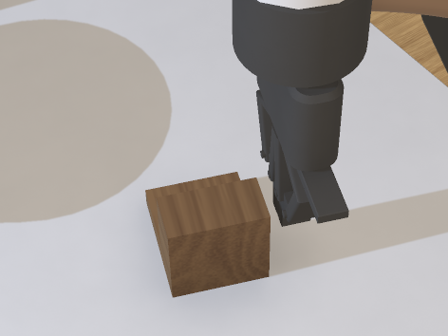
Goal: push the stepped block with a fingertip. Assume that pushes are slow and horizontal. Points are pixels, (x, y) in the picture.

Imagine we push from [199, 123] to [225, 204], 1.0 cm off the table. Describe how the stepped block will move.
It slides, and turns clockwise by about 5° (seen from above).
